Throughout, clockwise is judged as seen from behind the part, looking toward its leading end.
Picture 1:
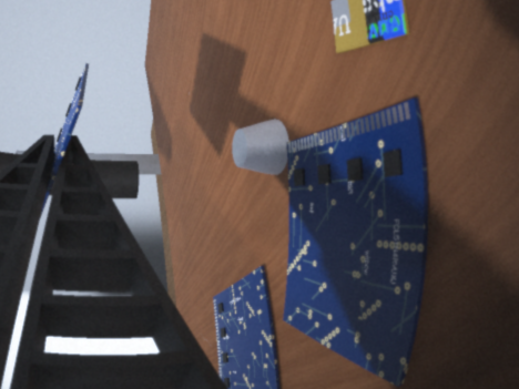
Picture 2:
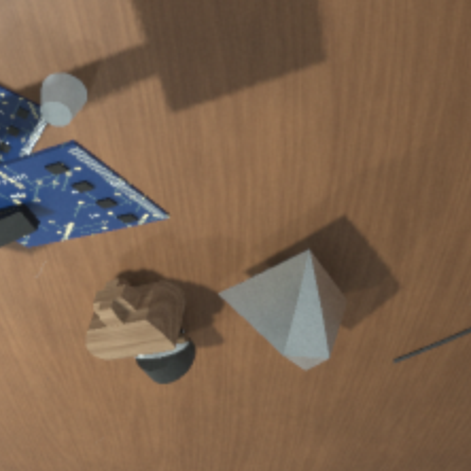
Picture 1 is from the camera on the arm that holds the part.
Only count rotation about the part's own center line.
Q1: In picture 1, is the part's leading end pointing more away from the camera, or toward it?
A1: Away

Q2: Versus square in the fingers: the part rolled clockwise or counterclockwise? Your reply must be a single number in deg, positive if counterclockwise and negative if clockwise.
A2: -19.4

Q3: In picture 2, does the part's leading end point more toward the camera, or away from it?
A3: Toward
